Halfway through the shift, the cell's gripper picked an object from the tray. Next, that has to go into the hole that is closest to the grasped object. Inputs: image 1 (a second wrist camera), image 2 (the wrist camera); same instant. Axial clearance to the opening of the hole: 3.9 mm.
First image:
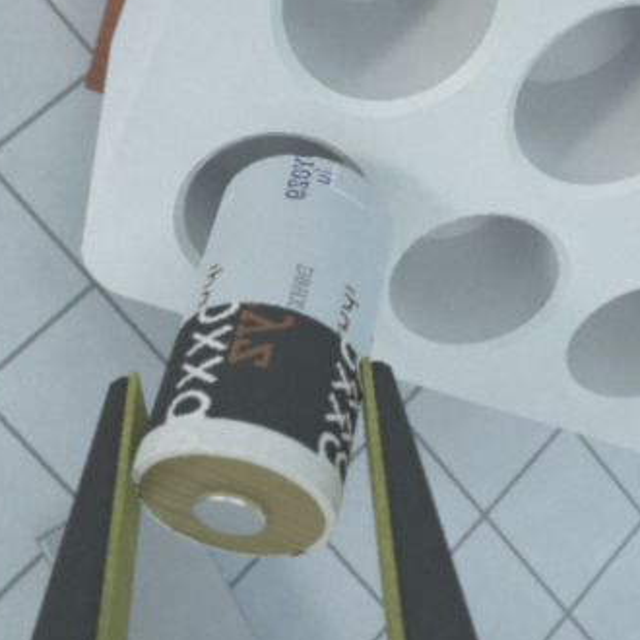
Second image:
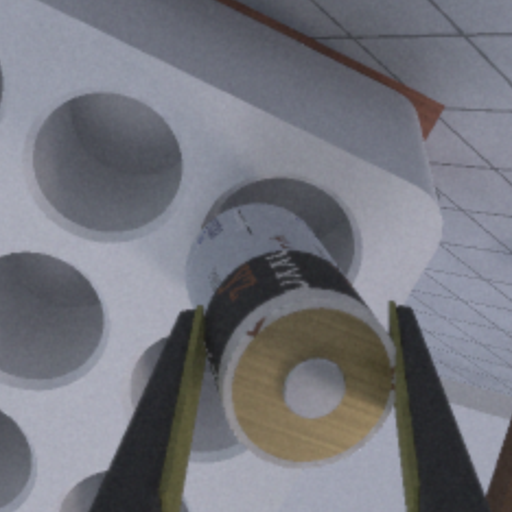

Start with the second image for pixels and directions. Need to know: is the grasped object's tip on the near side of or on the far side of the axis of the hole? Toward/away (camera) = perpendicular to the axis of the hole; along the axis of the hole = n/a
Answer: far side
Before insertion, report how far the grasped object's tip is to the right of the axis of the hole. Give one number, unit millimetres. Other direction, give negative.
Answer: -4.5
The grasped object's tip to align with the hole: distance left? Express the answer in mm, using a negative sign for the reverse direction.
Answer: -4.5
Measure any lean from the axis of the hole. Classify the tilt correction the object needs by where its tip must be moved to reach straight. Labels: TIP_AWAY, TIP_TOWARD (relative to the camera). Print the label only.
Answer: TIP_TOWARD
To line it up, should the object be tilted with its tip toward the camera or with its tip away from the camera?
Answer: Tilt it 9° with its tip toward the camera.
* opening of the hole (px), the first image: (274, 221)
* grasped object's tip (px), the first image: (306, 222)
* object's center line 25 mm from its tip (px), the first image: (272, 351)
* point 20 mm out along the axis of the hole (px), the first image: (279, 308)
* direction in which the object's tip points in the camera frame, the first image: [0.22, -0.81, 0.54]
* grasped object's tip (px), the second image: (253, 269)
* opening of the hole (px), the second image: (280, 249)
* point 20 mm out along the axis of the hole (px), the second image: (274, 299)
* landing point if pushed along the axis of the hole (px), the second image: (255, 260)
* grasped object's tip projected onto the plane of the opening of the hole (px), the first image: (305, 206)
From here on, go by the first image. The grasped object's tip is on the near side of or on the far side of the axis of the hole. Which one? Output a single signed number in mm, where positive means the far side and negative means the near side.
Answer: -2.3
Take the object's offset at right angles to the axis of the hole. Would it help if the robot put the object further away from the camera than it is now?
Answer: Yes
